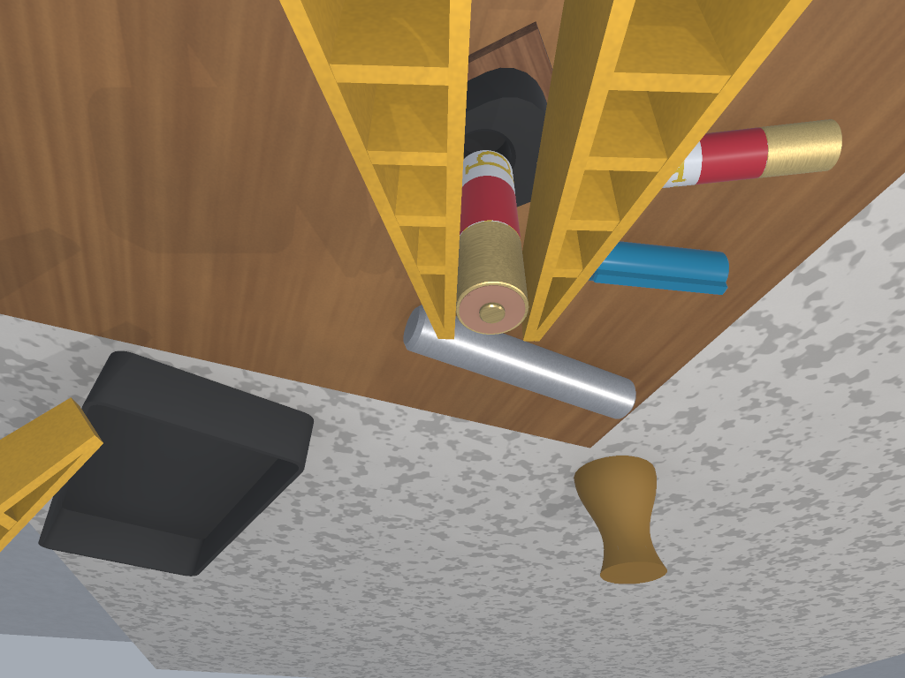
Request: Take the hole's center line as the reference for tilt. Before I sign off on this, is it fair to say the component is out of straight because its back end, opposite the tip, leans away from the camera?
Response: No

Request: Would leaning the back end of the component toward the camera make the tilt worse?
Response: Yes

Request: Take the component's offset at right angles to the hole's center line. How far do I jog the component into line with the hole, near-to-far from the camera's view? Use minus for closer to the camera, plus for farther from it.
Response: +1.1 mm

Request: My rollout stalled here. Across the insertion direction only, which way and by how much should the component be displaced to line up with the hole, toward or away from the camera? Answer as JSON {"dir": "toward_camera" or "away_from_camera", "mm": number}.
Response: {"dir": "away_from_camera", "mm": 1.1}

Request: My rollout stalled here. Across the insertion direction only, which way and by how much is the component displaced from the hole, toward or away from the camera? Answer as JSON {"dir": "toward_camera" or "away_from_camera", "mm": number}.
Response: {"dir": "toward_camera", "mm": 1.1}
